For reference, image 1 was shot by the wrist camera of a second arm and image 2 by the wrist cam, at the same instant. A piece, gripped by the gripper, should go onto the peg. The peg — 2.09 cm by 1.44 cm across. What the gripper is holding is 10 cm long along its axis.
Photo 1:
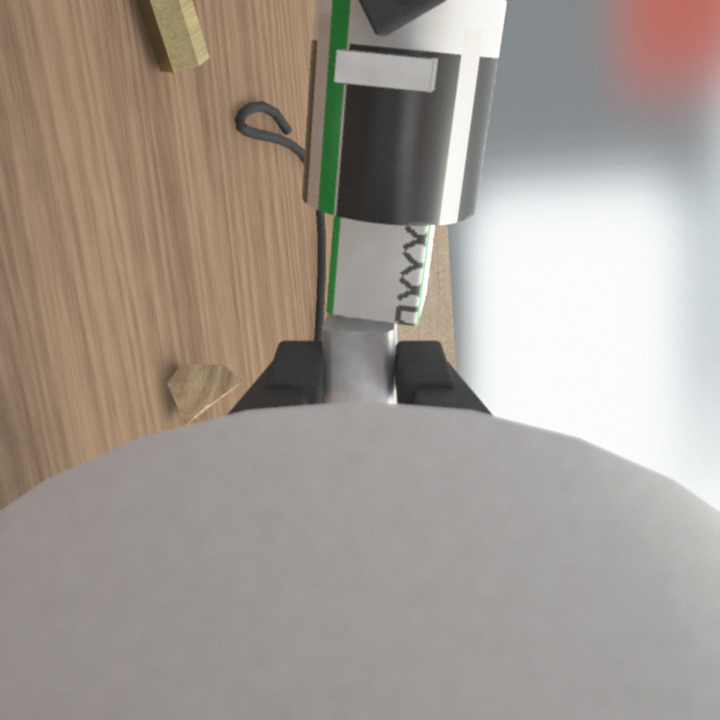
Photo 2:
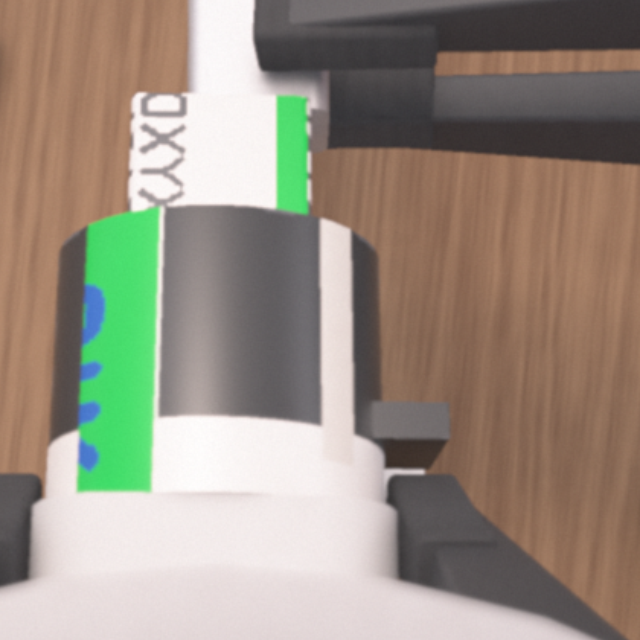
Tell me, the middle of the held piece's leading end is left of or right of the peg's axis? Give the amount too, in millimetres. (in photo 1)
3.7 mm right
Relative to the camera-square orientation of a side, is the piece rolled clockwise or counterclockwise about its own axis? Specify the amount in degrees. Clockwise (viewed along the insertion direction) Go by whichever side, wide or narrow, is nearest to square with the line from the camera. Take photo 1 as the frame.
5.7° clockwise
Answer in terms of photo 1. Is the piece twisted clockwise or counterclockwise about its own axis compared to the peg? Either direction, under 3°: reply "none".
Clockwise
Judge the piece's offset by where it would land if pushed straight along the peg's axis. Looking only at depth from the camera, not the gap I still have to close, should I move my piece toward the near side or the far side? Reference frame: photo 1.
Toward the near side.
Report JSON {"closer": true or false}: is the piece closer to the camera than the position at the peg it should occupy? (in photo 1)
{"closer": false}
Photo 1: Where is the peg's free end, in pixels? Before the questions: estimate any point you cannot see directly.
(361, 314)
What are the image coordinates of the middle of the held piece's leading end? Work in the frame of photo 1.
(378, 302)
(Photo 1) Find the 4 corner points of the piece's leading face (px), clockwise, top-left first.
(345, 280), (426, 291), (417, 327), (324, 314)
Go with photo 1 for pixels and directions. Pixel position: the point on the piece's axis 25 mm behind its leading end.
(391, 185)
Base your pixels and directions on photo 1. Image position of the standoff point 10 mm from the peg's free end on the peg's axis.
(361, 268)
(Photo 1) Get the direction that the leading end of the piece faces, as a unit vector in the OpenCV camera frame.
[-0.09, 0.92, 0.38]
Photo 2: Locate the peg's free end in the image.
(258, 132)
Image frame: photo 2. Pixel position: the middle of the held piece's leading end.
(221, 130)
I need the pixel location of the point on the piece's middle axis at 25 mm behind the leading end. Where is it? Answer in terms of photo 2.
(218, 285)
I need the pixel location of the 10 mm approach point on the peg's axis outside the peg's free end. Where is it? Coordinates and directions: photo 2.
(258, 195)
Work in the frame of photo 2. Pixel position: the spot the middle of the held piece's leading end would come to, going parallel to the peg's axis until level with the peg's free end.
(221, 123)
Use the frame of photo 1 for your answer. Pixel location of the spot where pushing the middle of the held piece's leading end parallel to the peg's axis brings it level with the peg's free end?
(378, 307)
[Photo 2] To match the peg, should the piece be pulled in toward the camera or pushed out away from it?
Pushed out
